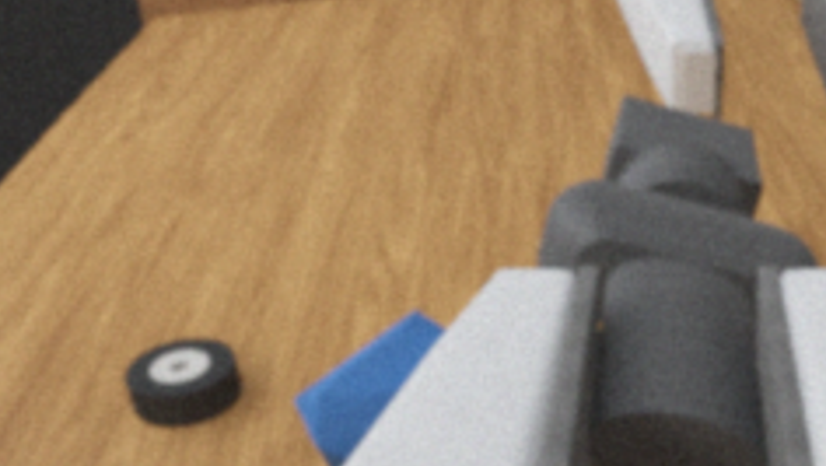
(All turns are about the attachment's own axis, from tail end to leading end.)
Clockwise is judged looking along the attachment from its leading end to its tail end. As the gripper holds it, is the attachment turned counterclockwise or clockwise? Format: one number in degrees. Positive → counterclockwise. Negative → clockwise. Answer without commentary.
16
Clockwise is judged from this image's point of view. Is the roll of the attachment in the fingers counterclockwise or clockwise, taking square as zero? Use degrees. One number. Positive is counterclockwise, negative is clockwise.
-16
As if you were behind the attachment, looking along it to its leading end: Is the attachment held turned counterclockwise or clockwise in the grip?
clockwise
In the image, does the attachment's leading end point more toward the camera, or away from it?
away
